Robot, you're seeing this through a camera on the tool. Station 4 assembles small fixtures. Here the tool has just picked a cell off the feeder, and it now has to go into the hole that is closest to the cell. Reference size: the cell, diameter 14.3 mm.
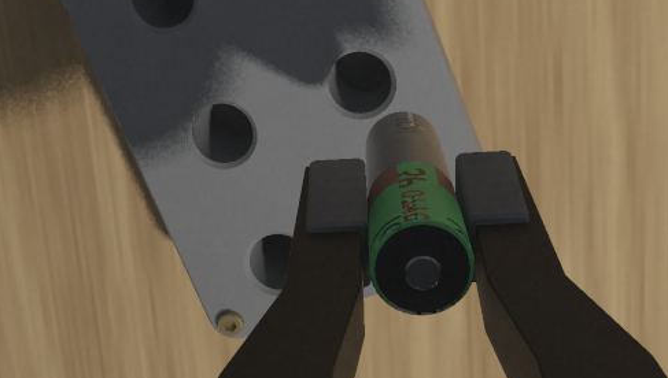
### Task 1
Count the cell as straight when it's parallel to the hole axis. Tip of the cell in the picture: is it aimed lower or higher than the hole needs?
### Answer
higher
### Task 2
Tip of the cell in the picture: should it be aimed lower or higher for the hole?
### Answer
lower
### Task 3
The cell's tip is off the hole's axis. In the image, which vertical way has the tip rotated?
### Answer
Up
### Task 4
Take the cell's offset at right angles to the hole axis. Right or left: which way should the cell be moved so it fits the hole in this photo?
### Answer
left
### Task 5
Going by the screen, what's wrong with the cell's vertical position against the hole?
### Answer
It's low
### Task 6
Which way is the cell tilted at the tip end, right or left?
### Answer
Left
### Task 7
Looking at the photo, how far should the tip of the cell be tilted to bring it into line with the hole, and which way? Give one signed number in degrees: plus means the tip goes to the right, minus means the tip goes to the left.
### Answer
4°
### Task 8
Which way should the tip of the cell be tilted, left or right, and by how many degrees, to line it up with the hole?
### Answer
Right, 4 degrees
